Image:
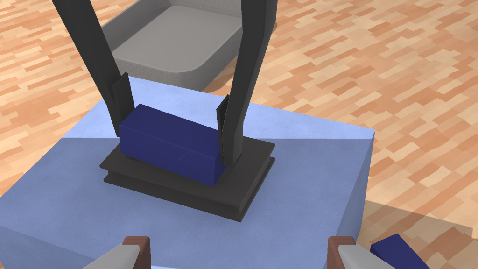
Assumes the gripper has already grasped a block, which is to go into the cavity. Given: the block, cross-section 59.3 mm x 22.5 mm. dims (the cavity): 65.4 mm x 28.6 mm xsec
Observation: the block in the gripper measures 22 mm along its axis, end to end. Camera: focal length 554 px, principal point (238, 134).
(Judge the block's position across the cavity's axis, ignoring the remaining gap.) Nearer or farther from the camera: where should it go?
farther

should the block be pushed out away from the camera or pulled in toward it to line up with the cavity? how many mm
pushed out away from the camera, 6.9 mm

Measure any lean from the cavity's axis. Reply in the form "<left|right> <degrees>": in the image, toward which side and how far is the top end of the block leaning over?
right 6.4

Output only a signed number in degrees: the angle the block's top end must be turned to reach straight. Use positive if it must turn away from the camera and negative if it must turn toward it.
2.6

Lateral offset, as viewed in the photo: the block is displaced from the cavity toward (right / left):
Left

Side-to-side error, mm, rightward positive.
-4.7 mm
